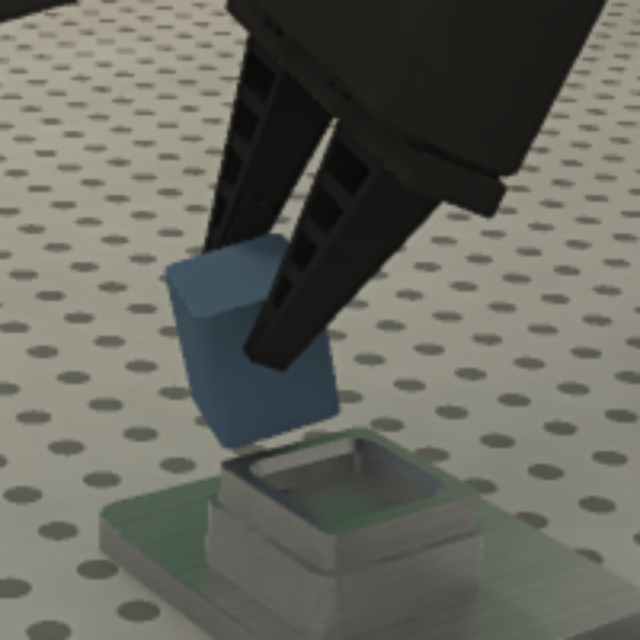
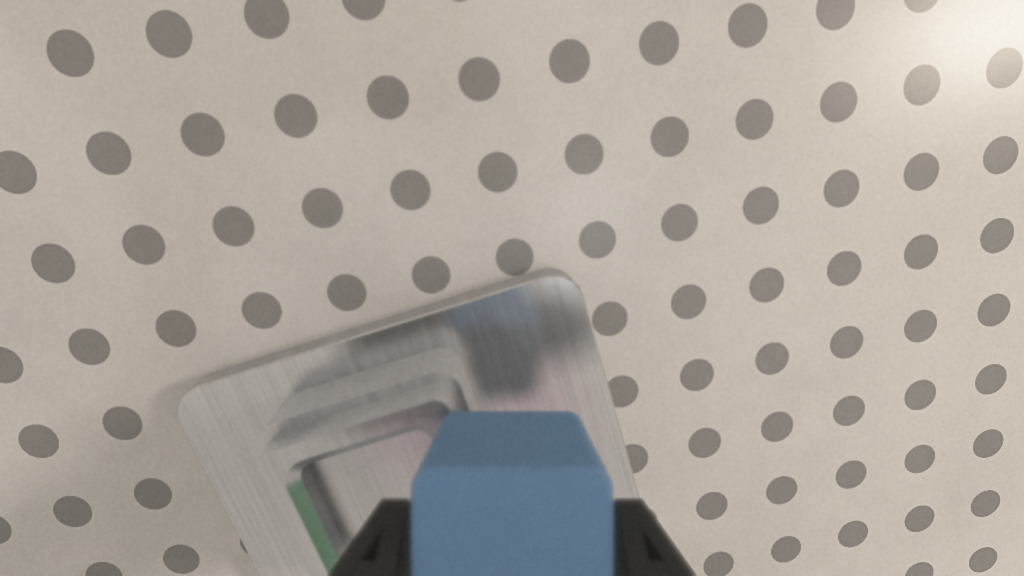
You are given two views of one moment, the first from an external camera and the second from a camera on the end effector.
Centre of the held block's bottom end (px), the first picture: (265, 404)
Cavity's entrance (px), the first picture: (348, 477)
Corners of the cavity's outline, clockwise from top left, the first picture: (255, 466), (359, 440), (441, 487), (335, 518)
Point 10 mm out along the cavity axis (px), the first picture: (351, 426)
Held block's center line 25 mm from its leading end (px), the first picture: (242, 286)
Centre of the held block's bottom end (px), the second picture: (512, 480)
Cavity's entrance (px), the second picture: (383, 510)
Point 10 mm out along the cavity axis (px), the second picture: (374, 550)
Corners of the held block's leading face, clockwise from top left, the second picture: (441, 410), (582, 410), (581, 550), (442, 550)
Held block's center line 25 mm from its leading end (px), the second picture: (512, 556)
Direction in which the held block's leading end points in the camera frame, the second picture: [0.00, -0.01, 1.00]
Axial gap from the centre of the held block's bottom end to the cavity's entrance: 5.6 mm
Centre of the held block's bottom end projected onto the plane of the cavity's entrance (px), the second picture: (509, 461)
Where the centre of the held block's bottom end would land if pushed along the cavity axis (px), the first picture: (263, 432)
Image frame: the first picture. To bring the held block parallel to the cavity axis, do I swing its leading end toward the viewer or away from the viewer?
Toward
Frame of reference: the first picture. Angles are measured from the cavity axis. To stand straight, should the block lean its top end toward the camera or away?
away
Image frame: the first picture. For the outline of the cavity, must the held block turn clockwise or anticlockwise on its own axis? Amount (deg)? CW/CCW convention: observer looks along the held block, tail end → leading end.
Anticlockwise, 17 degrees
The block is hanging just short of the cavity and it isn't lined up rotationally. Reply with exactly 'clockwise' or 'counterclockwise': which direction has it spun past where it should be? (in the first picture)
clockwise
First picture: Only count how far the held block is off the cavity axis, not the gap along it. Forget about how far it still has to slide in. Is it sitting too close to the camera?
No
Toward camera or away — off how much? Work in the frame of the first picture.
17.8 mm away from the camera.
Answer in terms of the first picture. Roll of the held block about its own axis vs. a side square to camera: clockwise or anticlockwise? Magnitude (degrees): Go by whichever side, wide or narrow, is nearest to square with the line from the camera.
Anticlockwise, 13 degrees
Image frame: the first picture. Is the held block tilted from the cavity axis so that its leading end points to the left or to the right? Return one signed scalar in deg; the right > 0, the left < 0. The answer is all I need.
11
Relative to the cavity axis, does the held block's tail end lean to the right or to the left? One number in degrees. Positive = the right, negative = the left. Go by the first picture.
-11
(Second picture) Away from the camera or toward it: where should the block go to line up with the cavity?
Away from it
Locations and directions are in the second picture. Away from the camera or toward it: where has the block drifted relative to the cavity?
Toward it
